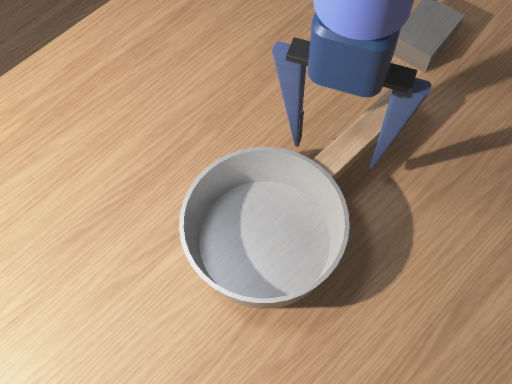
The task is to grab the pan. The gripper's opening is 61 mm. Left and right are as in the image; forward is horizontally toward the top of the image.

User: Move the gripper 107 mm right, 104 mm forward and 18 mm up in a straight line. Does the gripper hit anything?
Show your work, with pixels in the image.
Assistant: Path of the gripper's tip: (334, 153) to (451, 39)
Height above the table: 26 mm to 44 mm
Nothing is in the way.
Answer: No
